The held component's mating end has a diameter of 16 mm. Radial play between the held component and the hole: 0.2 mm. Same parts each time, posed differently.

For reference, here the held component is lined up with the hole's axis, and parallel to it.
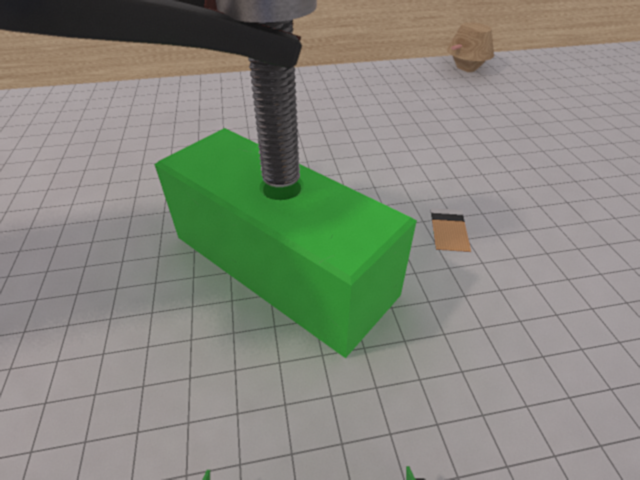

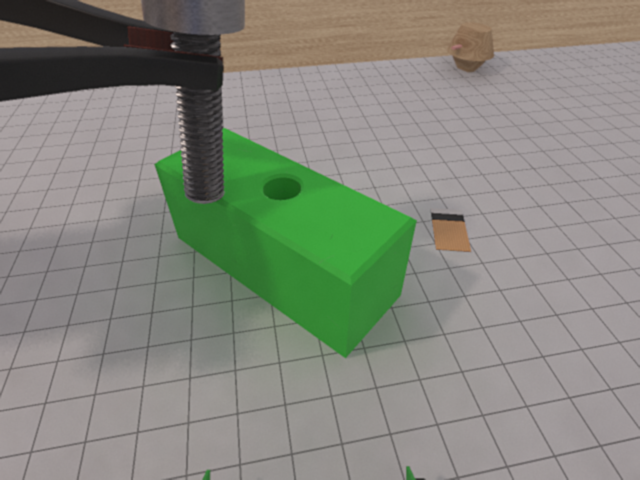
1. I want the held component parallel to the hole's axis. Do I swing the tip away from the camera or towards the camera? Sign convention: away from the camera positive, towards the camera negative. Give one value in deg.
4
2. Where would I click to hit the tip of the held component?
[204, 193]
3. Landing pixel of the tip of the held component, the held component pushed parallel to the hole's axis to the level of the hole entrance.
[205, 197]
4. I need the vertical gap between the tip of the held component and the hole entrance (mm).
2

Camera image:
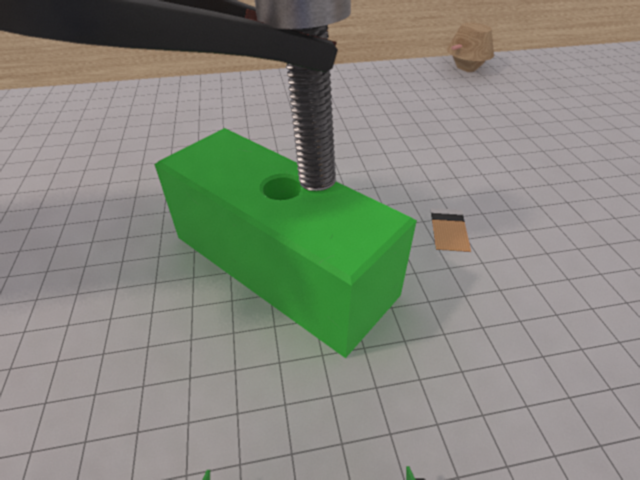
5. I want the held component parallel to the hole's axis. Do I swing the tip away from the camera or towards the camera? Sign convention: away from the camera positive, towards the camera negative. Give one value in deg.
3
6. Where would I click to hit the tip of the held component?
[317, 181]
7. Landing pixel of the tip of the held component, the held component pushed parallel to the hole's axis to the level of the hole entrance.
[317, 183]
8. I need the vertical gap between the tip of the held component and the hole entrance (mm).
1

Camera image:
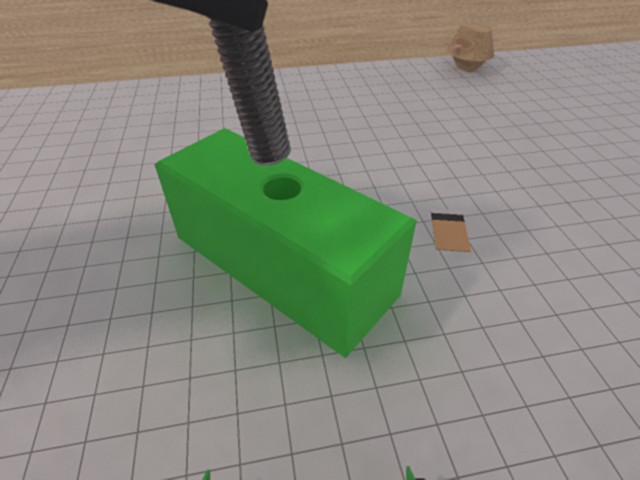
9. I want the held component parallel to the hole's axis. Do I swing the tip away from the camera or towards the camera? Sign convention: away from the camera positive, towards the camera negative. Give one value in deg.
-4
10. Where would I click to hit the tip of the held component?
[271, 153]
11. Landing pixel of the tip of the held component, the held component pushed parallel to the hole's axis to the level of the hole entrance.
[275, 195]
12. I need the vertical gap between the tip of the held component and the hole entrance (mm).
20

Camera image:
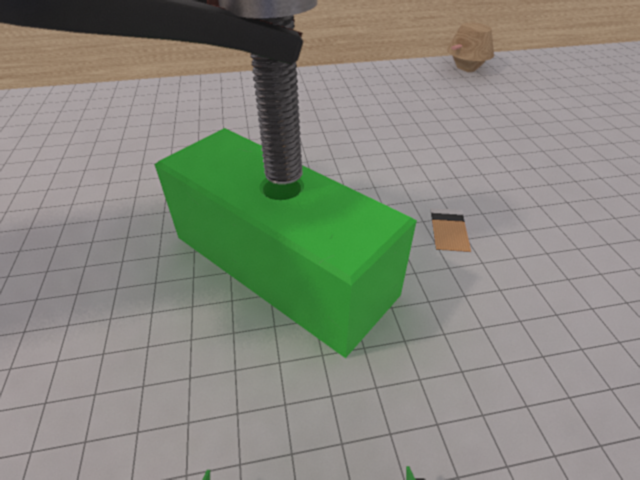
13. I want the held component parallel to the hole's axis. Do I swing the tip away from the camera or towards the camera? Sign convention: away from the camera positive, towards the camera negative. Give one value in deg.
1
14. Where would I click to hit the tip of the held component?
[283, 174]
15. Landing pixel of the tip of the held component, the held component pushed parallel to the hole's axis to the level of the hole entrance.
[284, 184]
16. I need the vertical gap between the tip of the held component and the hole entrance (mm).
5

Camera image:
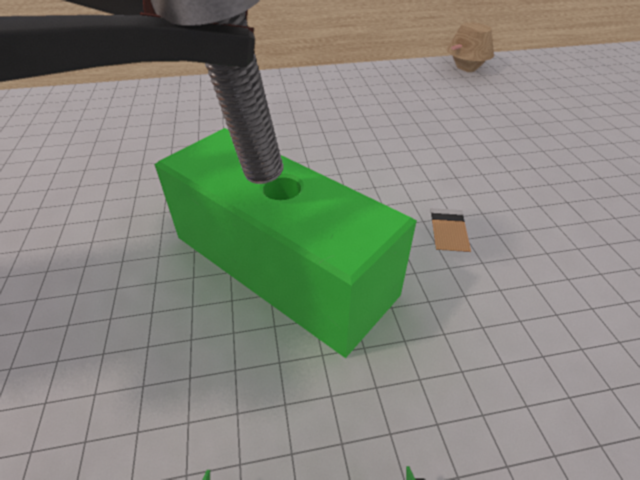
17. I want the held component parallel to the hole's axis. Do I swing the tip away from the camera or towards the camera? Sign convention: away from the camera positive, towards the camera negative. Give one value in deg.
-8
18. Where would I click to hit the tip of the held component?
[264, 170]
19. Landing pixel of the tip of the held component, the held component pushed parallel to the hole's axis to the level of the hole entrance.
[266, 196]
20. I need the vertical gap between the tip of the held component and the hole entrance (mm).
13

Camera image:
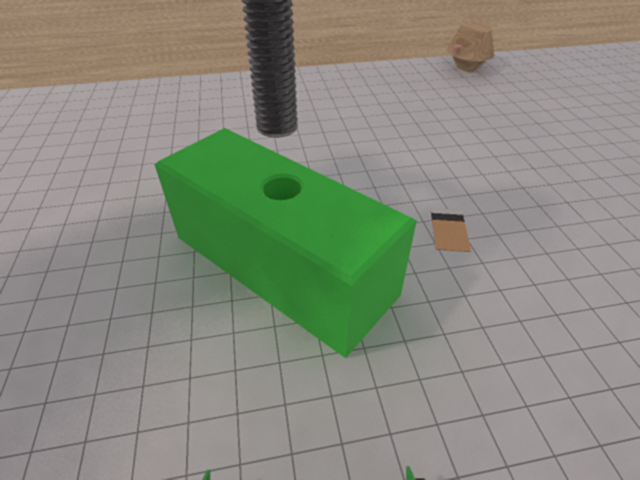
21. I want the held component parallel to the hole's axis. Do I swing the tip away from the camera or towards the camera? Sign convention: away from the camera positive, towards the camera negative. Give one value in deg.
0
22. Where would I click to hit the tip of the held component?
[277, 127]
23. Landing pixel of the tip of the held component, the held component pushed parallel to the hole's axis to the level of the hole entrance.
[282, 186]
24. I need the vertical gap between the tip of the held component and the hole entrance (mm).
27
